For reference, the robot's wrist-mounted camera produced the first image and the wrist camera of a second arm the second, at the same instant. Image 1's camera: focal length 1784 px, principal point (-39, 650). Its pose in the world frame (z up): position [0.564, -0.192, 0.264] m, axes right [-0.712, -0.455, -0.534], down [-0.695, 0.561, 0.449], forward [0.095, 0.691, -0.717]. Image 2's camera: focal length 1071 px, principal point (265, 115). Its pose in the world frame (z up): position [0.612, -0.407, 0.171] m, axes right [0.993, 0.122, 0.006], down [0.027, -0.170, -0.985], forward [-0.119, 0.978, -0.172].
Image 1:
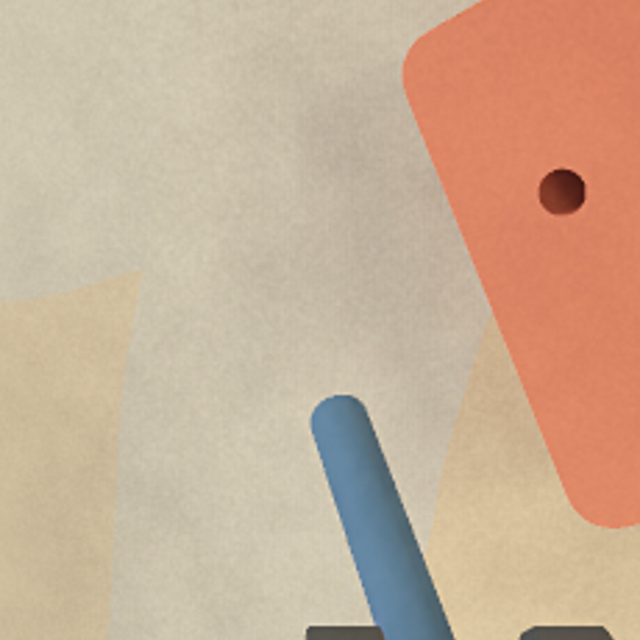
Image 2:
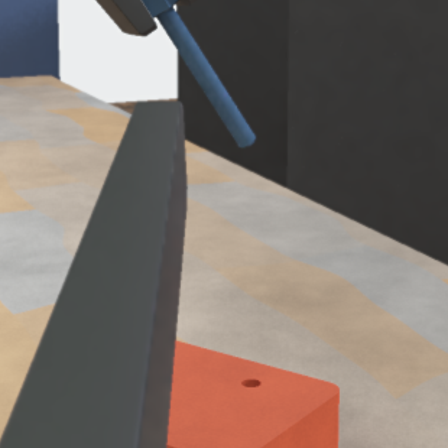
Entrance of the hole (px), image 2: (251, 383)
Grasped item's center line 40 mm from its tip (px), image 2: (176, 31)
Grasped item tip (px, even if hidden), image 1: (337, 416)
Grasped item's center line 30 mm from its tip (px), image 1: (398, 586)
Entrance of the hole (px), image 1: (562, 192)

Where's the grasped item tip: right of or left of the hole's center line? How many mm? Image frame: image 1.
0.0 mm

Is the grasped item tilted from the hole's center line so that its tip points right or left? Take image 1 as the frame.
Left

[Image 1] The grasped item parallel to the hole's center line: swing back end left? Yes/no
Yes

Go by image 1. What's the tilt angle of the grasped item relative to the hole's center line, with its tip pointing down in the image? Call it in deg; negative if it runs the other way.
-4

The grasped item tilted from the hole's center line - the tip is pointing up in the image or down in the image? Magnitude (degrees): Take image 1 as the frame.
Up, 4°
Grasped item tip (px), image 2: (248, 143)
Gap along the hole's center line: 73.7 mm
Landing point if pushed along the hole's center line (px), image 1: (558, 211)

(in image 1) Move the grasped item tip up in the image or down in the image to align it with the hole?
Up

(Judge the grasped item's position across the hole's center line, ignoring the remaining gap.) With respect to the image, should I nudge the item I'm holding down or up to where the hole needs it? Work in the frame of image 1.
up
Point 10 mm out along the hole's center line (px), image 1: (538, 214)
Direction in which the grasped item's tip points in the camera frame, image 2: [0.50, 0.81, 0.31]
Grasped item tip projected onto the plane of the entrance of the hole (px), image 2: (247, 380)
